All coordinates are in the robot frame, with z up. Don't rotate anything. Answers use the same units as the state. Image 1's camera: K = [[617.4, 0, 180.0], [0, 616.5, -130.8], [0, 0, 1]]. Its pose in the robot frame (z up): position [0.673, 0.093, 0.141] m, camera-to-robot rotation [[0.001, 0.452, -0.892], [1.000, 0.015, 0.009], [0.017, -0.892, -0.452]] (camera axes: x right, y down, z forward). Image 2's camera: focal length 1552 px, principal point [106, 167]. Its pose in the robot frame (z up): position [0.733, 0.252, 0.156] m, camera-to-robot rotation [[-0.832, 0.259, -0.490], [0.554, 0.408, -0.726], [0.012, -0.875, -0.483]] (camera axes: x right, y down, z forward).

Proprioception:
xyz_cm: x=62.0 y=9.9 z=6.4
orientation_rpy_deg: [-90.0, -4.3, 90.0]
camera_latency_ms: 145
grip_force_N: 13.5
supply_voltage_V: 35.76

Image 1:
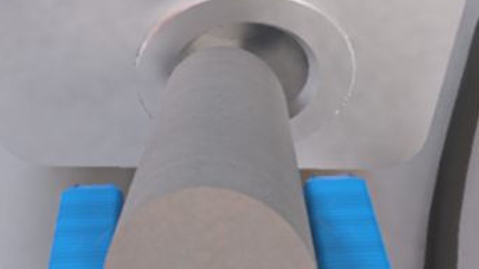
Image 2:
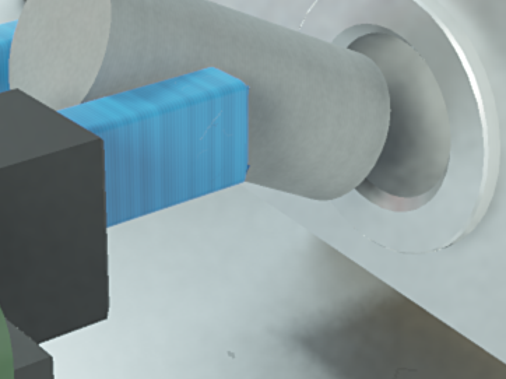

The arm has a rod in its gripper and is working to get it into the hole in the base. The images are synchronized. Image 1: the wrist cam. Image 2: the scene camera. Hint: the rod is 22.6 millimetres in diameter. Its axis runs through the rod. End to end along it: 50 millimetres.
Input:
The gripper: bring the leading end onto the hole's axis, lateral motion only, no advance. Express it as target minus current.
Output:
x=0.0 y=0.4 z=0.1

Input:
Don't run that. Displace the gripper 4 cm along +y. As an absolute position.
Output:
x=62.0 y=13.9 z=6.4
